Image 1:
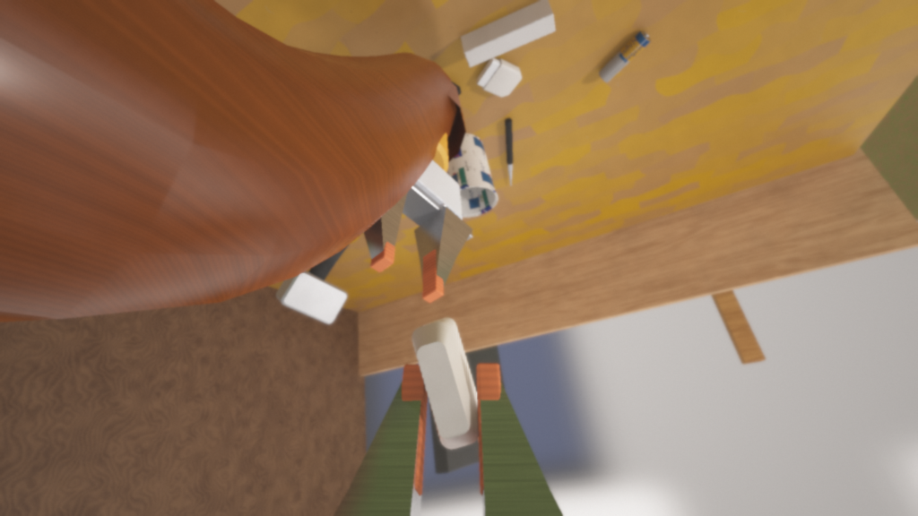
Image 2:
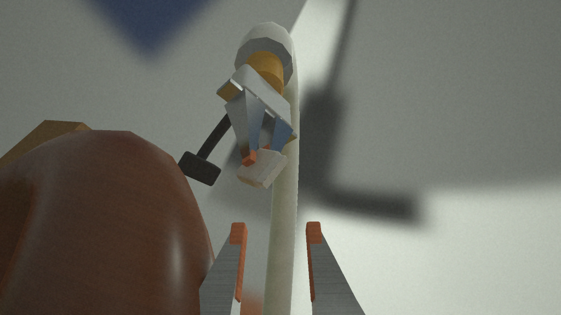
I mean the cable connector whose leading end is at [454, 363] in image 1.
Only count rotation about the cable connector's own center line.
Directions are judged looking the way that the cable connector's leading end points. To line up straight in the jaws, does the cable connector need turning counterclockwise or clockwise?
Clockwise

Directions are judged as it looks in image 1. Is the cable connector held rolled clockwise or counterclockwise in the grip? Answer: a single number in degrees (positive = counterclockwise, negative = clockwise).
+16.2

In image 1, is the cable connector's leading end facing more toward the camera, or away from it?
Away

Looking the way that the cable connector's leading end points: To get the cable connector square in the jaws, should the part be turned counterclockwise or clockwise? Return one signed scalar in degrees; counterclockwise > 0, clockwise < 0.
-16.2
